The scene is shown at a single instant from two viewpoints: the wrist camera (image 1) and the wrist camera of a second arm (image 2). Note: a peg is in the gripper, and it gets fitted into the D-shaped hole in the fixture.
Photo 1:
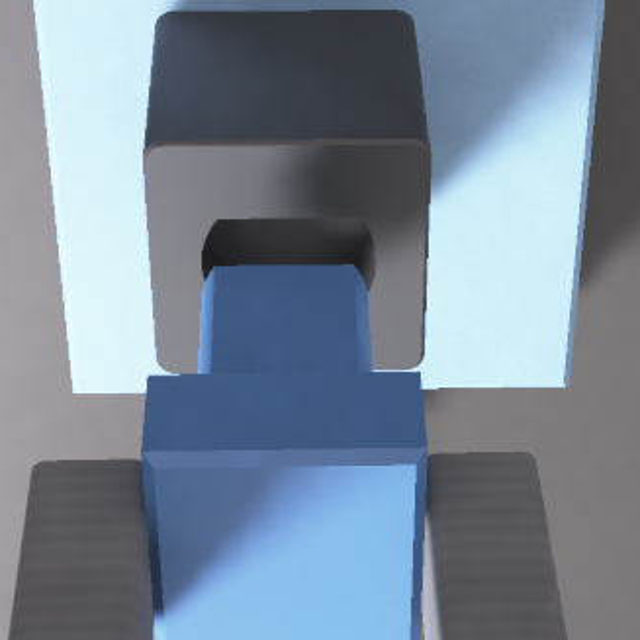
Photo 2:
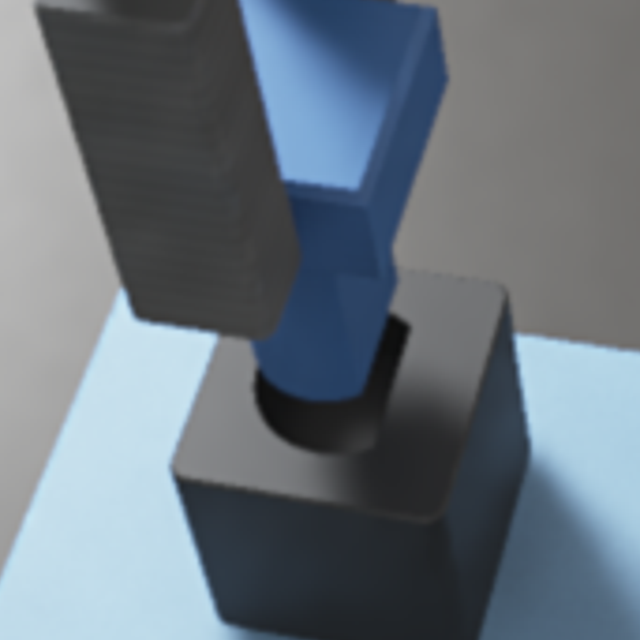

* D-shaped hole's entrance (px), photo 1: (289, 263)
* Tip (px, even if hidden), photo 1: (285, 300)
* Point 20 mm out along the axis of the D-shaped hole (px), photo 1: (291, 380)
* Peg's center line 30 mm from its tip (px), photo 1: (286, 494)
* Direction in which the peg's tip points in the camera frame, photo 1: [-0.05, -0.62, 0.78]
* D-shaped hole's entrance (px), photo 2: (341, 377)
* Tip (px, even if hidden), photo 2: (335, 333)
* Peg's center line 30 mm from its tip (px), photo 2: (292, 143)
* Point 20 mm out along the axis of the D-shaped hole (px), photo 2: (314, 258)
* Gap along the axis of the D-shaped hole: 7 mm
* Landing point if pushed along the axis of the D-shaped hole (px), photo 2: (344, 373)
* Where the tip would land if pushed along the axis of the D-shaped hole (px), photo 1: (284, 261)
